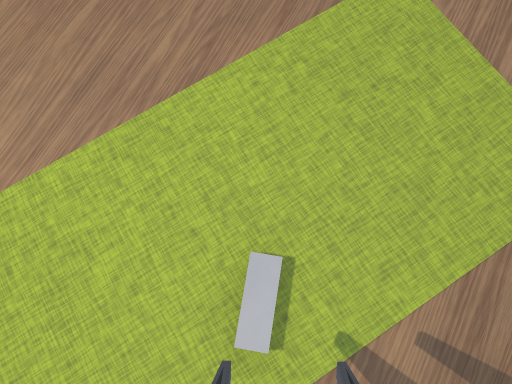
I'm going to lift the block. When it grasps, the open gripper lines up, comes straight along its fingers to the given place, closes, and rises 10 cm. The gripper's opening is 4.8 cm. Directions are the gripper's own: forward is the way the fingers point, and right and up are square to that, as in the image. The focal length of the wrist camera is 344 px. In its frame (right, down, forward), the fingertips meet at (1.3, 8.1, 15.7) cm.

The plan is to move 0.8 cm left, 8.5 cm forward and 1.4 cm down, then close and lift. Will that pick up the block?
Yes

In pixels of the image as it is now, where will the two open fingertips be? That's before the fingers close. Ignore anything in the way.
(230, 294) and (298, 294)

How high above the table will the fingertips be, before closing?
0.9 cm

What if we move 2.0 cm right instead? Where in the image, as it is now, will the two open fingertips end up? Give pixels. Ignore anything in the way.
(274, 368) and (380, 370)

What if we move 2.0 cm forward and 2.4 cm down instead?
(235, 377) and (326, 378)

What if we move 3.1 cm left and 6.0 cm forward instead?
(189, 295) and (265, 296)

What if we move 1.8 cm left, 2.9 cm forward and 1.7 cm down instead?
(202, 354) and (289, 355)

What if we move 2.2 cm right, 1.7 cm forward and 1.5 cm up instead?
(278, 317) and (377, 318)

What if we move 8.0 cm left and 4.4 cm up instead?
(40, 282) and (152, 282)
